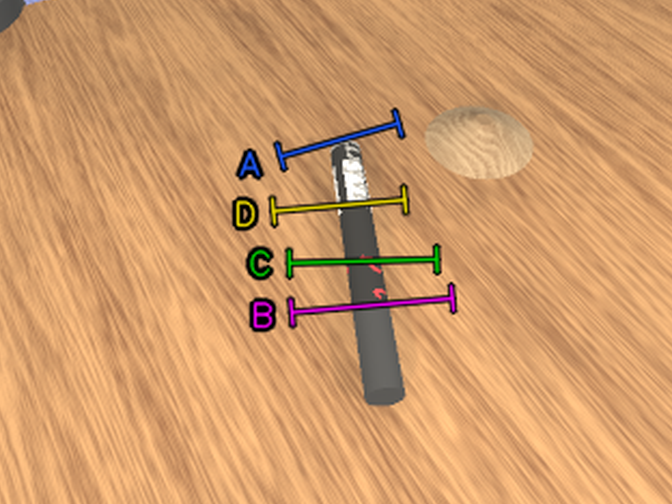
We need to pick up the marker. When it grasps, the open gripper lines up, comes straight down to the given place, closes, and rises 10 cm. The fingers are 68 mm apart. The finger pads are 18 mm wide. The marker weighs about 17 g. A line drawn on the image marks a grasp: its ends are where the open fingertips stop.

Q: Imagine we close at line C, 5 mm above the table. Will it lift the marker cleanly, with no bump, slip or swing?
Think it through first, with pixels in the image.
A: Open fingertips: (289, 263) and (436, 259)
Way in: clear.
The fingers overlap it by 11 mm from their tips.
Width at the pads: 16 mm
Once gripped, the pads press on it head-on.
Weight: about 17 g
Center of mass: (362, 257), 0 mm horizontally from the middle of where it's gripped
The pads can hold that.
Answer: Yes.
